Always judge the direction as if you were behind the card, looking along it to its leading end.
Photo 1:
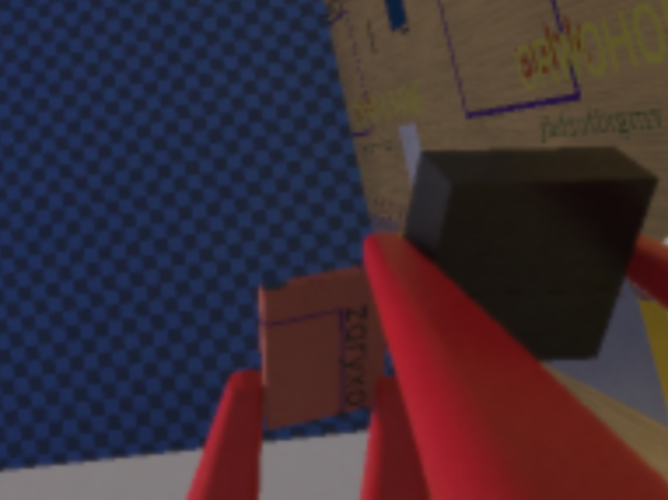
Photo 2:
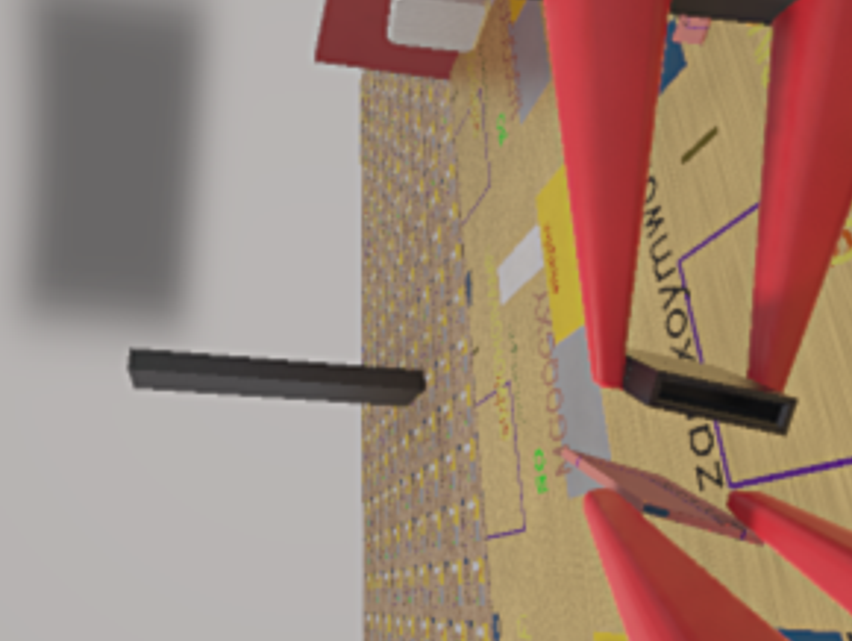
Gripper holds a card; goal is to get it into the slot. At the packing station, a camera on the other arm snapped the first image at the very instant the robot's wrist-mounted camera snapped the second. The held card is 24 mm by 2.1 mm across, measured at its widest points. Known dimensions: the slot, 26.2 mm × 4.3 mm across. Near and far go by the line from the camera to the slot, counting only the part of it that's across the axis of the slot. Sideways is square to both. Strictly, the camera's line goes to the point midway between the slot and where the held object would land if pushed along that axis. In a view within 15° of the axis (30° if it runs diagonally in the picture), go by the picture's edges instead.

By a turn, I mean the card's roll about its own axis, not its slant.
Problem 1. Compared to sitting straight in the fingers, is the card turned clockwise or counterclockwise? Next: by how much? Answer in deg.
15.9 deg clockwise

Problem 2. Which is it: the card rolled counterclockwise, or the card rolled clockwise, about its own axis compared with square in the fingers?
clockwise

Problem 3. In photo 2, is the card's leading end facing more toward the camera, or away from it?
away
